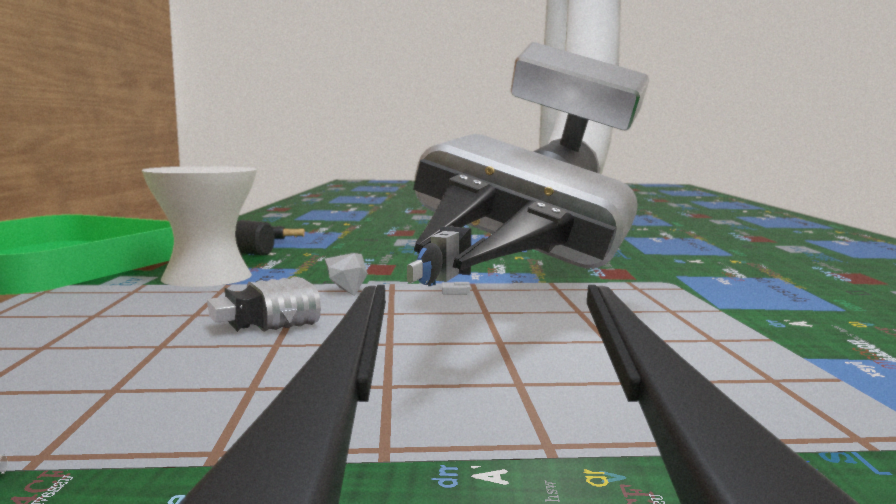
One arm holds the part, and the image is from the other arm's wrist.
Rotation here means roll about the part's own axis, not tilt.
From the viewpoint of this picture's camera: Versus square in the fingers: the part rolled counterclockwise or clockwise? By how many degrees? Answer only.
counterclockwise, 16.6 degrees
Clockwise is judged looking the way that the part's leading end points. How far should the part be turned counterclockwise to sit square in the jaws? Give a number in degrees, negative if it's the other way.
16.6
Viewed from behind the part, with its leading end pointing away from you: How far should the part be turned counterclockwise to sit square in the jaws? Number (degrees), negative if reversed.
16.6
